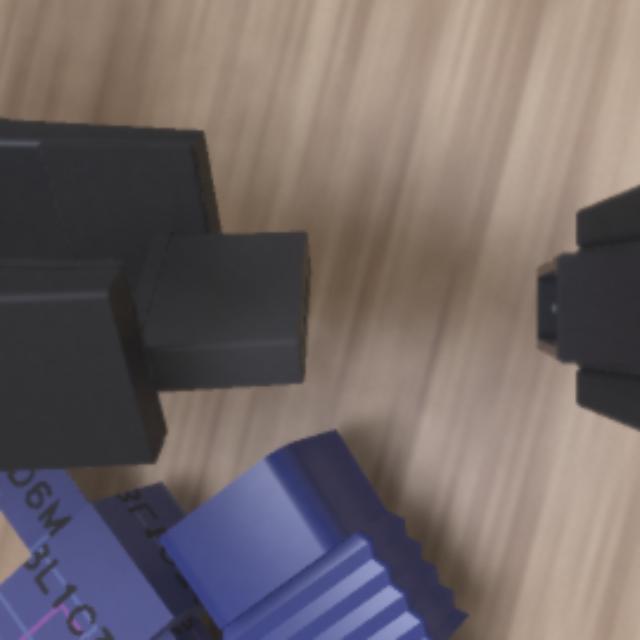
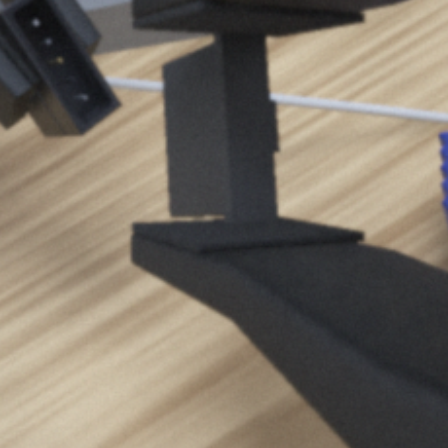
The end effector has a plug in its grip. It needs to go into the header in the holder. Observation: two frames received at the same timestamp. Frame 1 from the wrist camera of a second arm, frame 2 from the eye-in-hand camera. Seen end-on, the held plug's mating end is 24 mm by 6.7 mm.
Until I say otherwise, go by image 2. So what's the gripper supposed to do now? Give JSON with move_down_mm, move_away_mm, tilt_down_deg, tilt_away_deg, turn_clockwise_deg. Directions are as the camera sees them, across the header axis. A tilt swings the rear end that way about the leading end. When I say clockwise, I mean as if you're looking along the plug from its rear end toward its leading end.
{"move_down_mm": -16.2, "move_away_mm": -7.5, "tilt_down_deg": 6, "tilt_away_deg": 0, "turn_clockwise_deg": -35}
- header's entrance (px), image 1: (545, 308)
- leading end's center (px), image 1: (306, 302)
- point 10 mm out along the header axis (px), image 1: (451, 308)
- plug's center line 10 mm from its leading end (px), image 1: (221, 306)
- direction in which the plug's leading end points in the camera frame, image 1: [0.98, -0.05, 0.18]
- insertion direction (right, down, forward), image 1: [1.00, 0.00, 0.09]
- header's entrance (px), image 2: (63, 59)
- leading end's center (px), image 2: (183, 140)
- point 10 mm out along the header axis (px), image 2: (83, 54)
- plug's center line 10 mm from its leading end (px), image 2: (216, 132)
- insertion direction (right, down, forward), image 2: [-0.39, 0.03, 0.92]
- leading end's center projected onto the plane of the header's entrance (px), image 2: (112, 140)
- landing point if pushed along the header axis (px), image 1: (533, 302)
